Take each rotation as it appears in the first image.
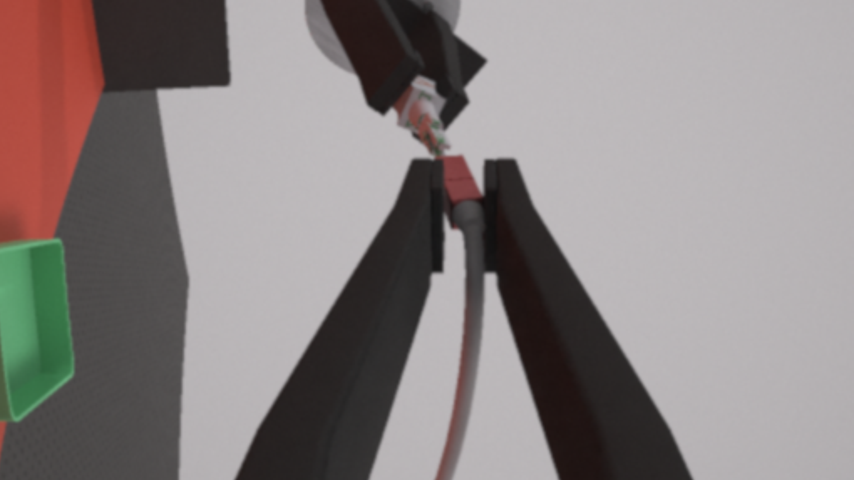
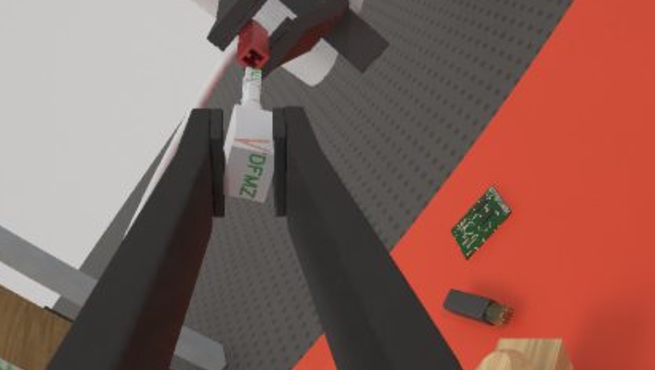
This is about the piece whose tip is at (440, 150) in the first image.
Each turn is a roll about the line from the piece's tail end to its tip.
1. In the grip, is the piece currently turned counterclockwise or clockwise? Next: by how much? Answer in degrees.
14° counterclockwise
